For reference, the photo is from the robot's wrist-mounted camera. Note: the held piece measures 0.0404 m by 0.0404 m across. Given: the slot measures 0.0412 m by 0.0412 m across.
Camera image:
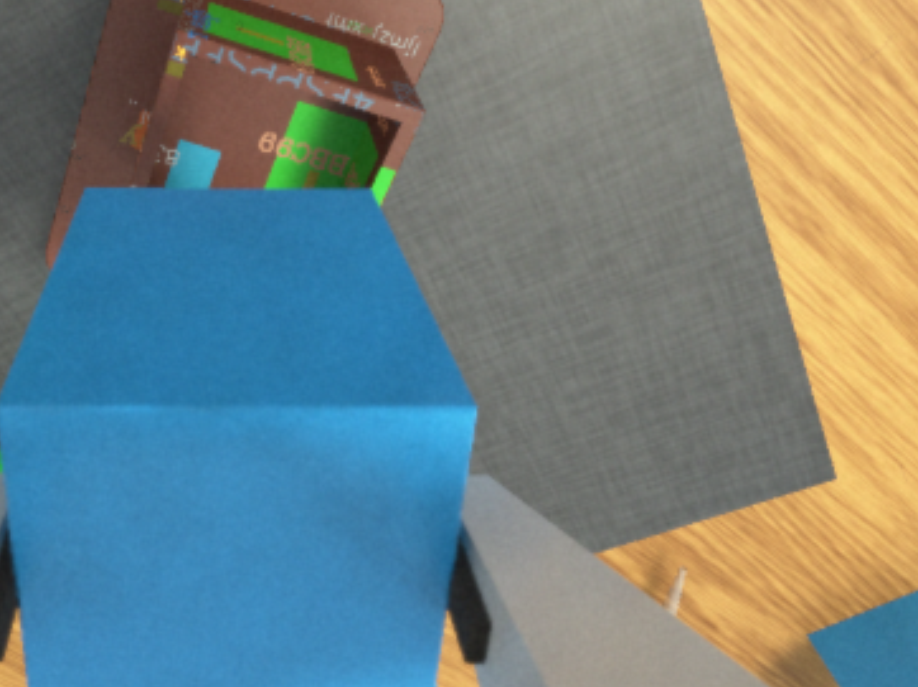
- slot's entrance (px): (259, 184)
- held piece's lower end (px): (227, 313)
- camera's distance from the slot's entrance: 16.1 cm
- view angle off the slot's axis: 26 degrees
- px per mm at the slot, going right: 5.2
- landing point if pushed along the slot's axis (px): (233, 192)
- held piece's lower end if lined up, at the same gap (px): (261, 304)
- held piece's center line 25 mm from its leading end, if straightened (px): (221, 428)

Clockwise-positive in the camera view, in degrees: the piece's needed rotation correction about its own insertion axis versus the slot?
18°

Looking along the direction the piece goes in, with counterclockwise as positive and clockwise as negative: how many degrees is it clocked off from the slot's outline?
18°

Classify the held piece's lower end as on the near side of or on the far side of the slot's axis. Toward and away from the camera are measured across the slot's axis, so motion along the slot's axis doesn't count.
far side

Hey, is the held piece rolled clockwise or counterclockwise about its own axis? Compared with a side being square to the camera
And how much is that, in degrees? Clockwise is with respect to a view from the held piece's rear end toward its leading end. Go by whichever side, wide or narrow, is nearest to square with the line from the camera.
2 degrees clockwise

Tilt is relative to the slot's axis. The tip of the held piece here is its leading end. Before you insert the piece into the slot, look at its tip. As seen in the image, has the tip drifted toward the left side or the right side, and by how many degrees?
The left side, 2 degrees

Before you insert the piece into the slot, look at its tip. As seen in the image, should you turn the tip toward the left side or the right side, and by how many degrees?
The right side, 2 degrees

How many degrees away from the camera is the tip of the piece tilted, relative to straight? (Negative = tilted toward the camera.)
5°

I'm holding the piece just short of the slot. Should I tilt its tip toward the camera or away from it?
Toward the camera.
